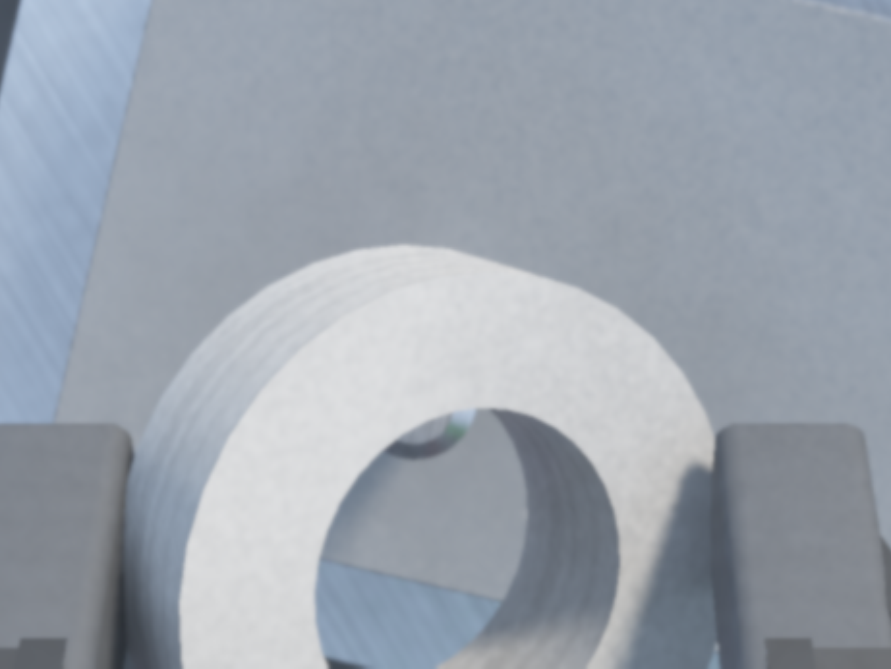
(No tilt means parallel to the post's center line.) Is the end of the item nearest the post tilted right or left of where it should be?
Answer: left
